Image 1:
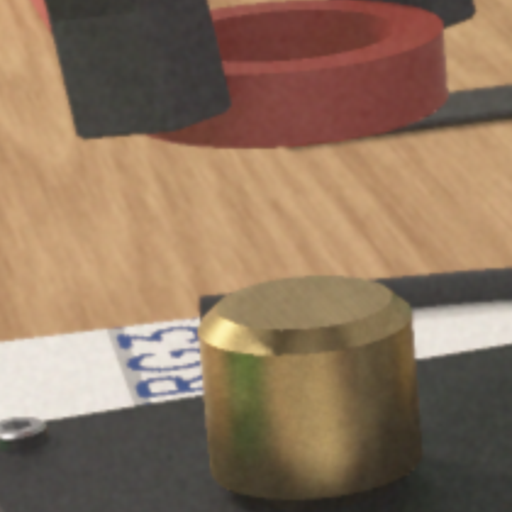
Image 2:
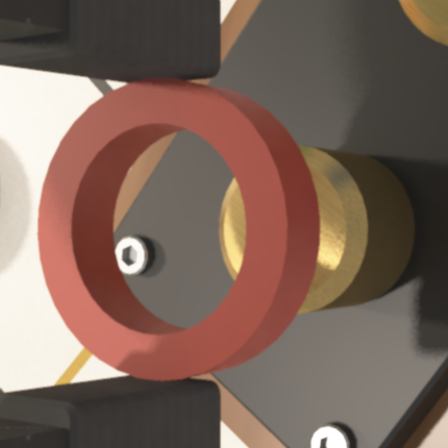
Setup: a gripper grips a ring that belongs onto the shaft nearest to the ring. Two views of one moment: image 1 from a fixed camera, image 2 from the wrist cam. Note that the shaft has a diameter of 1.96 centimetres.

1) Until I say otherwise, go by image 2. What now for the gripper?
It's lined up and straight, so push it straight on.
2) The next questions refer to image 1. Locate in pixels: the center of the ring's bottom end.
(289, 107)
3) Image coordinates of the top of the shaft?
(304, 301)
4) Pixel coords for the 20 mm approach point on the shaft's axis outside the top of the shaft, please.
(286, 91)
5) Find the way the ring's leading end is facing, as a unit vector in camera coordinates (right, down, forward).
[0.03, 0.95, 0.30]
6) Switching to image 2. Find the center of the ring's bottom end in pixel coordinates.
(194, 229)
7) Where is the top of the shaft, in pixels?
(283, 229)
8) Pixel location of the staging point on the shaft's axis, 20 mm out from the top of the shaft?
(185, 229)
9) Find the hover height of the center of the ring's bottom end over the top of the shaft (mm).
18
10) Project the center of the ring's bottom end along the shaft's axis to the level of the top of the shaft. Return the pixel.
(283, 229)
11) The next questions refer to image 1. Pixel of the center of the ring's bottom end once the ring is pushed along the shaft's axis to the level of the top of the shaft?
(305, 301)
